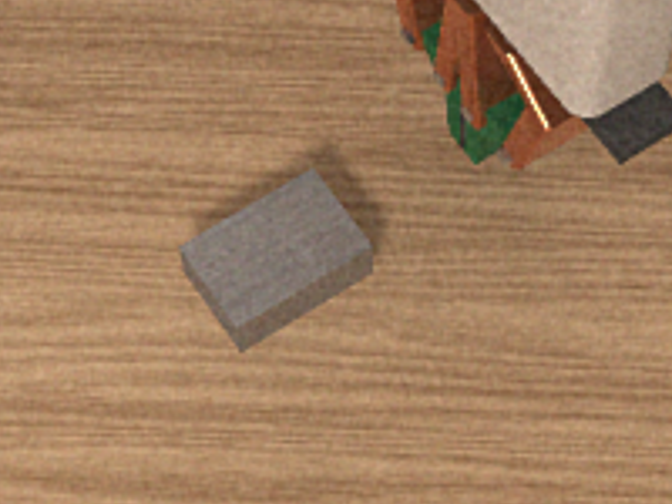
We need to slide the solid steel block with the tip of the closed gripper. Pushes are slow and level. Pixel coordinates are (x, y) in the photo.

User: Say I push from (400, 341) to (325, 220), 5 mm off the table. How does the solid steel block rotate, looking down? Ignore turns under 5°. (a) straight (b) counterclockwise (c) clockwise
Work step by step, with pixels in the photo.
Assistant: In the photo, it goes mostly up.
The center of mass is at (277, 259).
The push's line passes right of the center of mass.
Pushing up, right of the center of mass, turns it counterclockwise.
Answer: b
